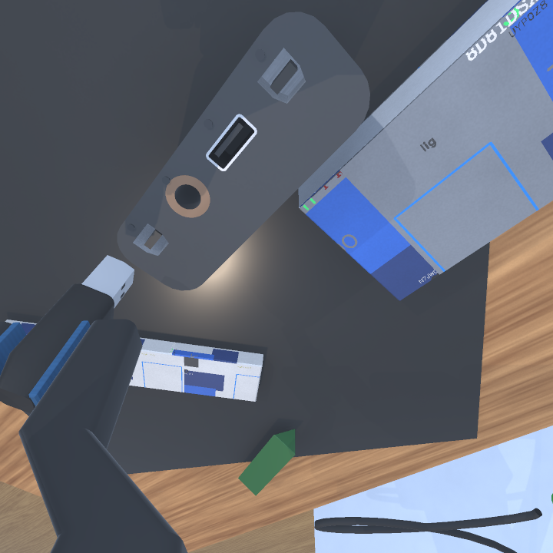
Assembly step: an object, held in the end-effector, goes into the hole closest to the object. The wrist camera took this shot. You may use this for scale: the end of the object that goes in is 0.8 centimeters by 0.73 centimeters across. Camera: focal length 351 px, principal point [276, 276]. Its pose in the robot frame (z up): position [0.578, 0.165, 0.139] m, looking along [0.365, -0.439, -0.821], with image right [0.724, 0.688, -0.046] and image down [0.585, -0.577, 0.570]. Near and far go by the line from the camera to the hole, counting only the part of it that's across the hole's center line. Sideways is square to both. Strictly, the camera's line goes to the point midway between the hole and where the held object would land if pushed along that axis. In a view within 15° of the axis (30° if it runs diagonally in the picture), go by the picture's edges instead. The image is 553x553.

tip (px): [120, 270]
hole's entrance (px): [151, 241]

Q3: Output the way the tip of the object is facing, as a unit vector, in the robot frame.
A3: [0.02, 0.20, -0.98]

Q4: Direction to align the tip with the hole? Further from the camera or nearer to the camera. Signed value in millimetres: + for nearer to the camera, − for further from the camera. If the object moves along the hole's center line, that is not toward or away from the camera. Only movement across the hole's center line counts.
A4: 5
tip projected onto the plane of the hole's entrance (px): [136, 248]

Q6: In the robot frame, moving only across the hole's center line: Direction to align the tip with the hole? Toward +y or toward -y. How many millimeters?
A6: +y, 5 mm
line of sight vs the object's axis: 54°
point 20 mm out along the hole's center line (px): [123, 282]

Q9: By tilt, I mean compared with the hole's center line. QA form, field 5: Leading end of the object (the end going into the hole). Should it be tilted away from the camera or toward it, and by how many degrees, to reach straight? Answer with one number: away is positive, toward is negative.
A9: 11°

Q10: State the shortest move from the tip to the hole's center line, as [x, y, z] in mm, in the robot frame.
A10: [1.9, 5.3, 0.0]

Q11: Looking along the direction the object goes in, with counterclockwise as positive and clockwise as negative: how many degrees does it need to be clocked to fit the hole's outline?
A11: -20°

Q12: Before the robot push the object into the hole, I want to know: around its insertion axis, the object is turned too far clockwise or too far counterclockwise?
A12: Too far counterclockwise
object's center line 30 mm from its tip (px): [42, 367]

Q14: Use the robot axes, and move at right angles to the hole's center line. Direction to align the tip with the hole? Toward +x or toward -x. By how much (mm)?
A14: +x, 2 mm
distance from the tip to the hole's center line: 6 mm
